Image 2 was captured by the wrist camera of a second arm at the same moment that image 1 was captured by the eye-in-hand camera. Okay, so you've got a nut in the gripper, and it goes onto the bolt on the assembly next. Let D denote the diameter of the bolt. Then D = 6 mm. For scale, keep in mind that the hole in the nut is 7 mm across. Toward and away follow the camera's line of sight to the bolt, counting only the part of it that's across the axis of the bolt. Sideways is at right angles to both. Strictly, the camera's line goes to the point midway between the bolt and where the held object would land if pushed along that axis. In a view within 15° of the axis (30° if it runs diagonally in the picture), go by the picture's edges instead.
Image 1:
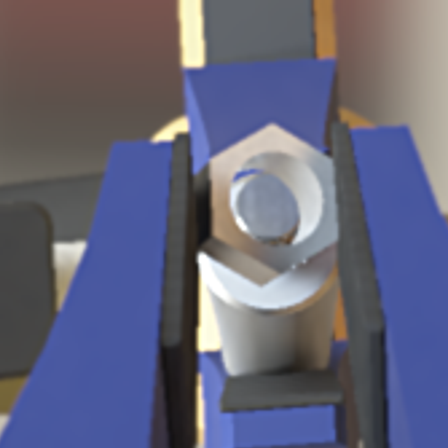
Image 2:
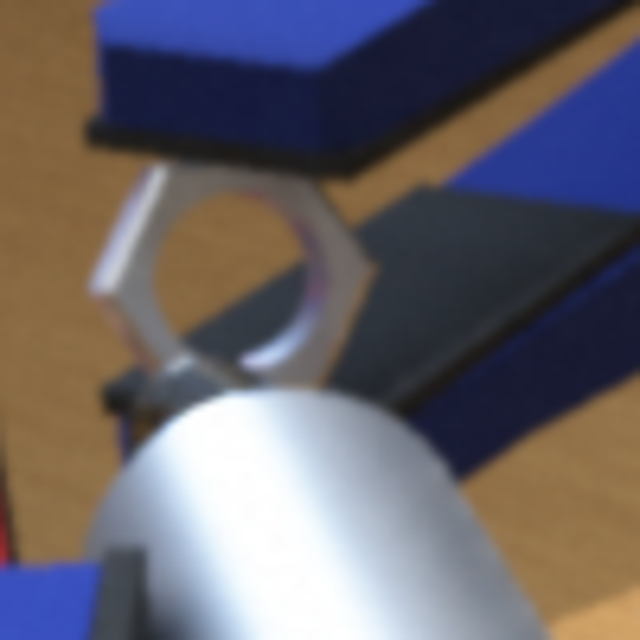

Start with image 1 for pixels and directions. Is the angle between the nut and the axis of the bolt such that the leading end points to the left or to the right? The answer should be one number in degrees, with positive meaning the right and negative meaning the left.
-18.3
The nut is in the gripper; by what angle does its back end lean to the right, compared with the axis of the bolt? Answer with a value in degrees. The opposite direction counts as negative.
18.3
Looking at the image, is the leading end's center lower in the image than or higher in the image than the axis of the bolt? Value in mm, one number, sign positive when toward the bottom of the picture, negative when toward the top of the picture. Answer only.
3.8
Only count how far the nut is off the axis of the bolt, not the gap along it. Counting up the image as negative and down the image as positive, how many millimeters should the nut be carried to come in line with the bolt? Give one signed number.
-3.8 mm
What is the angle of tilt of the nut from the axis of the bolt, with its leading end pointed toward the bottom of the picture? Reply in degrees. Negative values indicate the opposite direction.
0.8
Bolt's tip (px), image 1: (269,205)
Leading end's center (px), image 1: (255,214)
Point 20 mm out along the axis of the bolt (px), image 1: (266,137)
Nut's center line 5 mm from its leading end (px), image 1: (276,198)
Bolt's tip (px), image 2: (204,429)
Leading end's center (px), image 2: (241,278)
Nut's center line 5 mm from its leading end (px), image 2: (223,277)
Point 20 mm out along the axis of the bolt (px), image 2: (120,256)
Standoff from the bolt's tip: 12.7 mm
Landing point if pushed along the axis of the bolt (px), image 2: (304,389)
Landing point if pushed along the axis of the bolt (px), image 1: (258,251)
